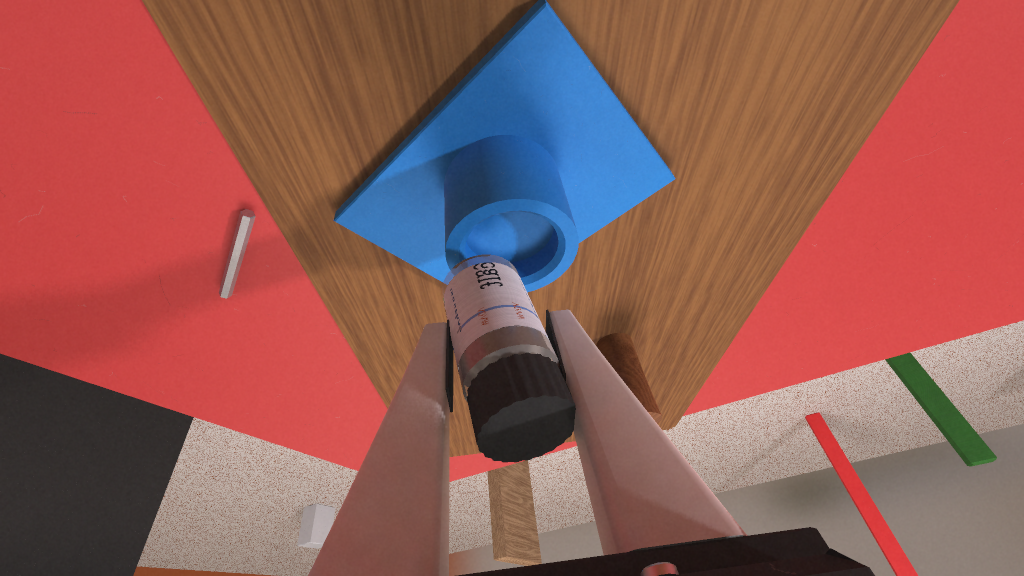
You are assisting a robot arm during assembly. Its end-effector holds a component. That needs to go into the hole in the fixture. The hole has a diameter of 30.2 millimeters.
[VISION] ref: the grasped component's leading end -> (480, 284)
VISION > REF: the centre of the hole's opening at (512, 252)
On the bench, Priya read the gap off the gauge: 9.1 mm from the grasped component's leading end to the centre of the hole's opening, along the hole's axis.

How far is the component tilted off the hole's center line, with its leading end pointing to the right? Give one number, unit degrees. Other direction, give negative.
-9
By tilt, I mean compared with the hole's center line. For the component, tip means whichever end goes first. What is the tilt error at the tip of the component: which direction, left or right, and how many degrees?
Left, 9°
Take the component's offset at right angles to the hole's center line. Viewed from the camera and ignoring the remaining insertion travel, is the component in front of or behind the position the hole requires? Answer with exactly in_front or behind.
behind
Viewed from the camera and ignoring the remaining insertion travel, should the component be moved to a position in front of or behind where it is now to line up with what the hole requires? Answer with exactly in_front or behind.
in_front
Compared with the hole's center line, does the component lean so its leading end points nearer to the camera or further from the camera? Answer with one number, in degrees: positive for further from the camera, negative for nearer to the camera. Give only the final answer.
11
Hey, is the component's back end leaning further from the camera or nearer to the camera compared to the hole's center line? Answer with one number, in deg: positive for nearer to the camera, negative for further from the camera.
11
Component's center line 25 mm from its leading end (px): (498, 339)
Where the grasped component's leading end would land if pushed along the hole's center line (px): (478, 262)
